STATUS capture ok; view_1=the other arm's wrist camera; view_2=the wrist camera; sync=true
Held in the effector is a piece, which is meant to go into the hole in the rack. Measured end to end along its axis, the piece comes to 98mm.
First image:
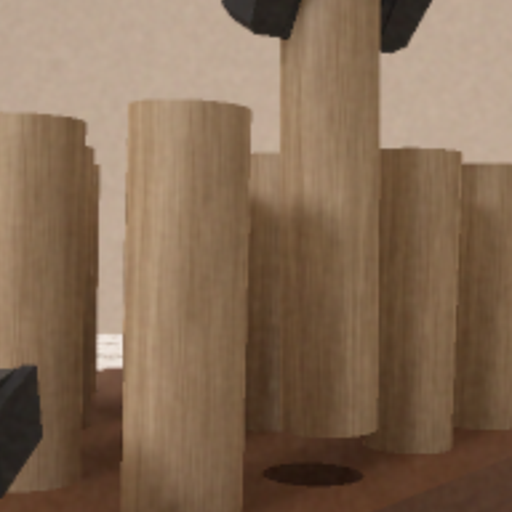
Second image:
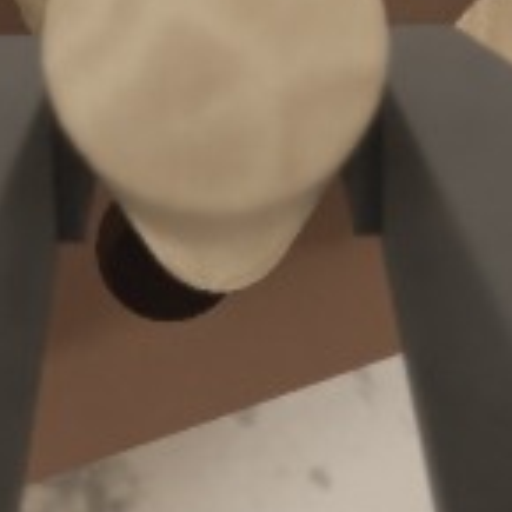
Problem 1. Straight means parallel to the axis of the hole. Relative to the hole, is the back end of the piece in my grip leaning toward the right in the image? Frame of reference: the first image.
No

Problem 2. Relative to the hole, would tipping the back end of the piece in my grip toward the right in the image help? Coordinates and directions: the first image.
Yes

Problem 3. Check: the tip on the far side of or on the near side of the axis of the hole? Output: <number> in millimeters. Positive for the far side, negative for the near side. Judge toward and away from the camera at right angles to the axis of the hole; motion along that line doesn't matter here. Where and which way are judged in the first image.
+5.4

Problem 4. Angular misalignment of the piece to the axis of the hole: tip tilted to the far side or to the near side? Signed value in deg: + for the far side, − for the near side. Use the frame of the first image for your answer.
+1.4
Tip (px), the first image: [329, 427]
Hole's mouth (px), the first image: [313, 474]
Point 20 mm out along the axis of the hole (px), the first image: [316, 346]
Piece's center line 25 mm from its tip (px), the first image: [329, 272]
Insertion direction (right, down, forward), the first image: [-0.03, 1.00, 0.06]
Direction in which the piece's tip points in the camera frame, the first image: [0.00, 1.00, 0.08]
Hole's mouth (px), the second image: [169, 246]
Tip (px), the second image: [219, 214]
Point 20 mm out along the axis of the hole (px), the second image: [170, 232]
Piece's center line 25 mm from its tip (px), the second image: [219, 191]
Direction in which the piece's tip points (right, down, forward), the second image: [-0.01, 0.25, 0.97]
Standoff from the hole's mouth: 6.4 mm
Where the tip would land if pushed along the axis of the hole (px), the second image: [217, 219]
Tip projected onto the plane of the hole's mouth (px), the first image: [327, 466]
